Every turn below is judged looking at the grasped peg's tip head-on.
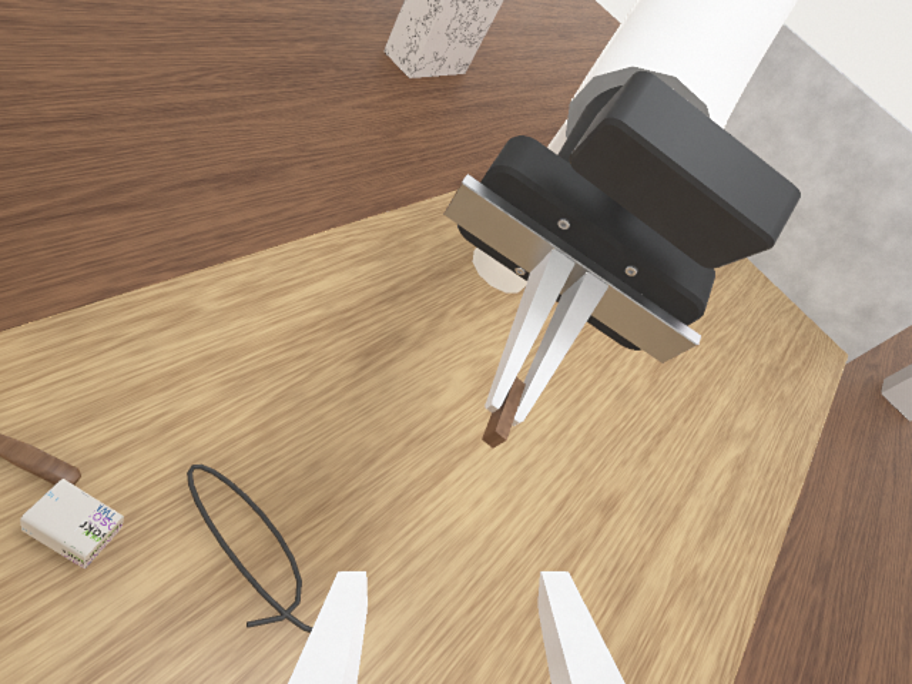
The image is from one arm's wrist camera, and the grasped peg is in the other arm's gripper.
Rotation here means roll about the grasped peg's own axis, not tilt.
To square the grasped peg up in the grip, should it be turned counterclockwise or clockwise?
Counterclockwise
